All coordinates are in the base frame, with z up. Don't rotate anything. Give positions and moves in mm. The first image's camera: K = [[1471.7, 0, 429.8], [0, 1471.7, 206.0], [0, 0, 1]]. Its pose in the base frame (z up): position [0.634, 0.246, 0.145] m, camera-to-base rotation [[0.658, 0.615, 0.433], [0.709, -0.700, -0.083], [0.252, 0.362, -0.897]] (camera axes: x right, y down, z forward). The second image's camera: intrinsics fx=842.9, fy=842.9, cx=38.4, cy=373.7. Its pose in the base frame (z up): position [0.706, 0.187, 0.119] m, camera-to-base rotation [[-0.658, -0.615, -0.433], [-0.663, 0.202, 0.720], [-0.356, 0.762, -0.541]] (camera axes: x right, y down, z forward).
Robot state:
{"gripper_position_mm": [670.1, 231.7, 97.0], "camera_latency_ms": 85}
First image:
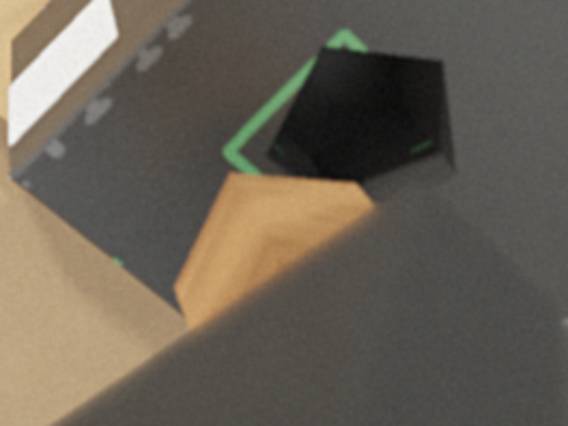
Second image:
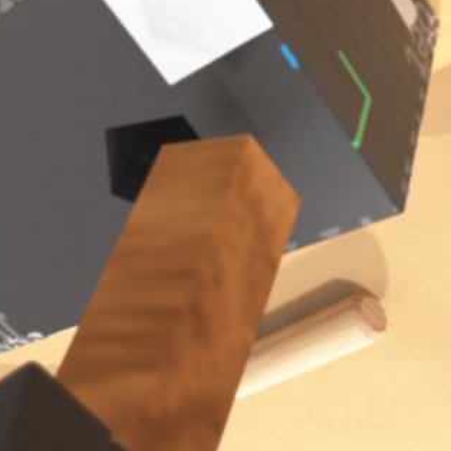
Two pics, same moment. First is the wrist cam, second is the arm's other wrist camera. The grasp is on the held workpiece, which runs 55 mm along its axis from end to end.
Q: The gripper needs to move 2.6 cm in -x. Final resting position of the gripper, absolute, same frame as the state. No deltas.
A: [644.1, 231.7, 97.0]
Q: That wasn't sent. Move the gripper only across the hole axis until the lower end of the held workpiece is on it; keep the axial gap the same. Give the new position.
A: [671.0, 241.1, 97.0]
